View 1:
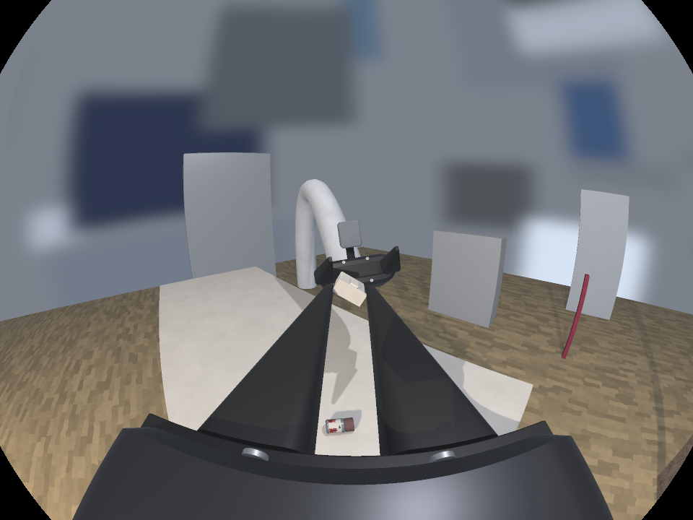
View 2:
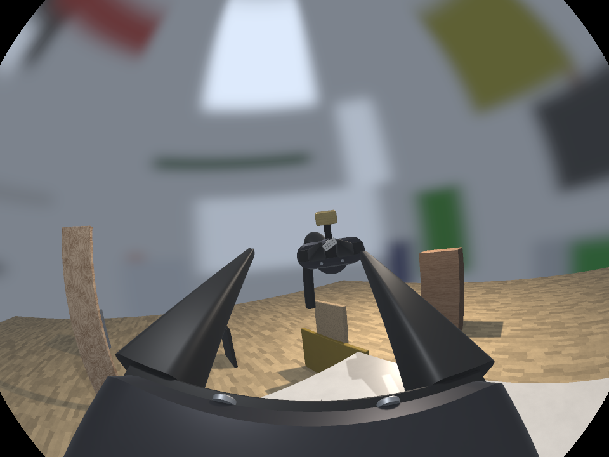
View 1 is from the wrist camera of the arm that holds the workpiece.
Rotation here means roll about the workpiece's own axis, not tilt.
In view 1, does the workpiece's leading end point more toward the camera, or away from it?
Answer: away
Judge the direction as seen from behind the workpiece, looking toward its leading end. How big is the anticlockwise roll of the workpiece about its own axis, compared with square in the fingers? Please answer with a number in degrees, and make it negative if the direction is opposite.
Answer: -29
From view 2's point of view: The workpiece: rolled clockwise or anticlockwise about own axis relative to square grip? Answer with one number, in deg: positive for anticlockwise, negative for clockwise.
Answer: 29
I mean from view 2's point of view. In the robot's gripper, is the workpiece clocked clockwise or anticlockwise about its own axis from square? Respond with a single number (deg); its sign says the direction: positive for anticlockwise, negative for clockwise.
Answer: 29
